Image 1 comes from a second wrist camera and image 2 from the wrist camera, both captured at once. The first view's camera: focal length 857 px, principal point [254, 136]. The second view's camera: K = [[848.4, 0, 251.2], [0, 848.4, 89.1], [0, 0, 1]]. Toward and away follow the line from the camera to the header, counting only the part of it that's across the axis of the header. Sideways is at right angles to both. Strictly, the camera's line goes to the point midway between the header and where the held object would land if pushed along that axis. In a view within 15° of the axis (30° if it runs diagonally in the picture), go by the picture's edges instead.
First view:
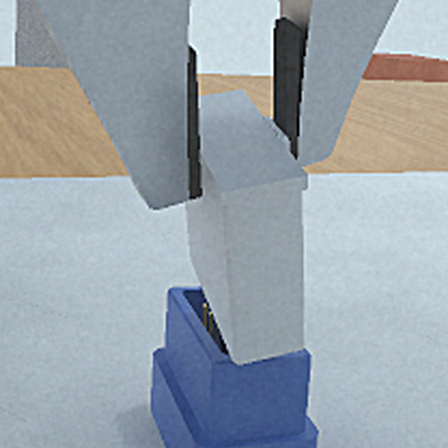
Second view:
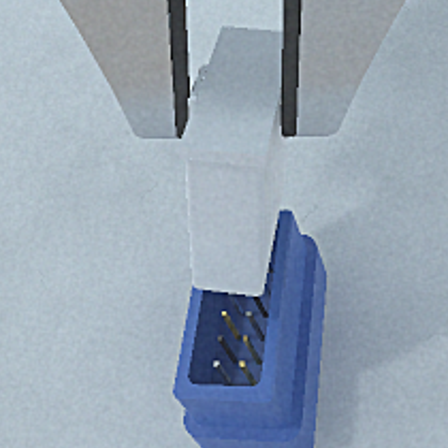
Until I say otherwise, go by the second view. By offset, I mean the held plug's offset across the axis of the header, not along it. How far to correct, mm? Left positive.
6 mm
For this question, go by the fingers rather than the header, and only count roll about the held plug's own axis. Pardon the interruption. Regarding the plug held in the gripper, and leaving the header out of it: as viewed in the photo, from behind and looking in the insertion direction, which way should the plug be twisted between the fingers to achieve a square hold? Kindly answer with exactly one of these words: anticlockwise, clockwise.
anticlockwise
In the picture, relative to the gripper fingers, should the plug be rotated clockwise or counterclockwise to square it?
It should be rotated counterclockwise.
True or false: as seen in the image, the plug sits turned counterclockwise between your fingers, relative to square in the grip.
False
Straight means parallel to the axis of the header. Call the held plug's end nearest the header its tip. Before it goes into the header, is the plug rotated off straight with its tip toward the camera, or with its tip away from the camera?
It's rotated with its tip toward the camera.
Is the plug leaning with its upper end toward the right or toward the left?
Its upper end is leaning toward the right.
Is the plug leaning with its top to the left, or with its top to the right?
Top to the right
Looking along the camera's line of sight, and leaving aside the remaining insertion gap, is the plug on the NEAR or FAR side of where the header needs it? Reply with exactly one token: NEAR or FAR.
FAR
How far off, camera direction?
7 mm too far from the camera.
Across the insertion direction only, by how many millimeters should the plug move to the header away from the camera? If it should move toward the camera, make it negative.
-7 mm
